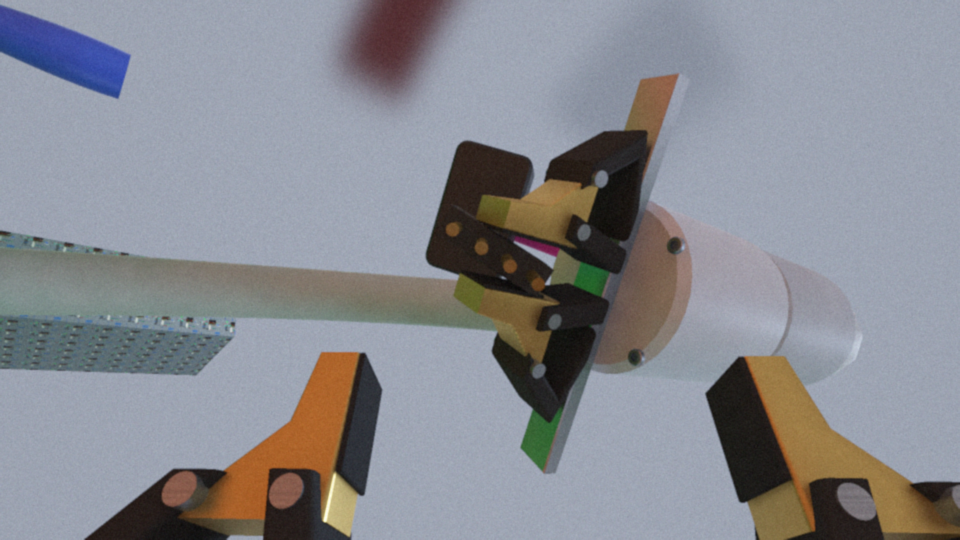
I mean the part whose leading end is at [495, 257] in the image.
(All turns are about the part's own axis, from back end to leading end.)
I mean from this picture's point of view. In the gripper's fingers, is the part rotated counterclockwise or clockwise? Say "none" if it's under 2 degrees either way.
clockwise
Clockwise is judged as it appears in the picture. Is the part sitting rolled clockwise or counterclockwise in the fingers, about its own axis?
clockwise
